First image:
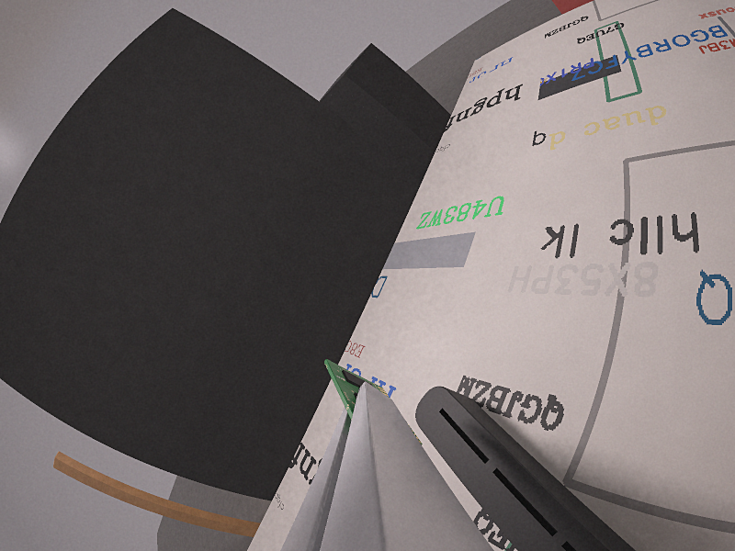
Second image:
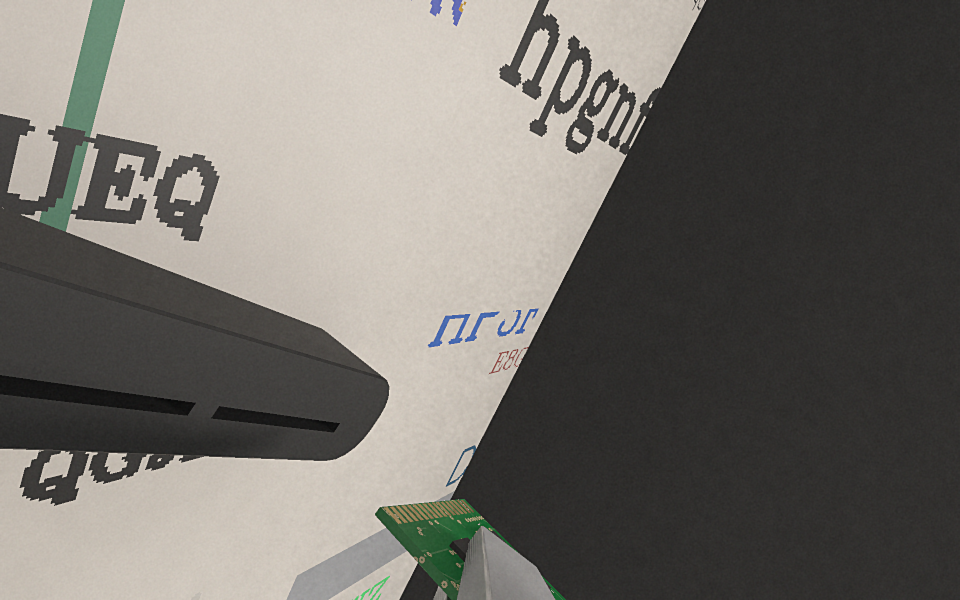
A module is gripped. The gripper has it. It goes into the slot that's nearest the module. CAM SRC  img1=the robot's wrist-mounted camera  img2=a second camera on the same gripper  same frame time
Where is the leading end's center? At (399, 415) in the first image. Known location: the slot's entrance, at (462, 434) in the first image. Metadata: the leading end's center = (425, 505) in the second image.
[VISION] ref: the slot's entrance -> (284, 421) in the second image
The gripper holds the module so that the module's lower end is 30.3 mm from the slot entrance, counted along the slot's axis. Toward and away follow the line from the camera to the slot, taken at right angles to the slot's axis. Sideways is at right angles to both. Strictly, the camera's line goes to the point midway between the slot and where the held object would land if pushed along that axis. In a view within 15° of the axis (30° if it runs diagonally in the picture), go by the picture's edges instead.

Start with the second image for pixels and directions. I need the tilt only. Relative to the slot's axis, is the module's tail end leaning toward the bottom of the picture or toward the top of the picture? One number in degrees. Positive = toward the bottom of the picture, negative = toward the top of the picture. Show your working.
Leading end at (425, 505)
10 mm back along its center line: (463, 544)
If it were straight, that would be at (465, 541)
The difference has a component of 4.0 px toward the bottom of the picture
At about 5.99 px/mm, that's 4.0 / 5.99 = 0.7 mm
Its tail end leans asin(0.7 / 10) = 4° that way, so its leading end points toward the top of the picture
Answer: 4
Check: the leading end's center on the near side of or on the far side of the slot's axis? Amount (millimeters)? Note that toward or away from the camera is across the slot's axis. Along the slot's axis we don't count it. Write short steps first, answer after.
The second image: leading end at (425, 505), slot at (284, 421)
The first image: leading end at (399, 415), slot at (462, 434)
Let g be the gap along the axis, d the offset away from the second image's camera, and s the offset downward in the second image
s ≈ -5.9 mm
In the second image it looks 28.9 mm out along the axis: 0.84 g + 0.54 d + 0.02 s = 28.9
In the first image it looks -0.8 mm across the axis (down is positive): -0.74 d - 0.67 s = -0.8
Solving: g = 30.4 mm, d = 6.4 mm
Answer: far side, 6.4 mm
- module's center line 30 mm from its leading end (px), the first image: (338, 388)
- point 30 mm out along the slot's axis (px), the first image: (415, 421)
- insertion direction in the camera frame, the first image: [0.76, 0.49, 0.43]
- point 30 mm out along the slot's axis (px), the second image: (392, 522)
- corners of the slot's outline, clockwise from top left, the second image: (219, 406), (340, 423), (333, 432), (210, 418)
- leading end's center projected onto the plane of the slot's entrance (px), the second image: (319, 410)
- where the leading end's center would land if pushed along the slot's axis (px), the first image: (447, 428)
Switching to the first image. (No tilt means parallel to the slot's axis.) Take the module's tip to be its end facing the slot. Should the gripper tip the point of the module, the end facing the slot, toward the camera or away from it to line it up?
Toward the camera
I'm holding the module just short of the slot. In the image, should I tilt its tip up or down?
Up
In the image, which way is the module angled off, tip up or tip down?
Tip down
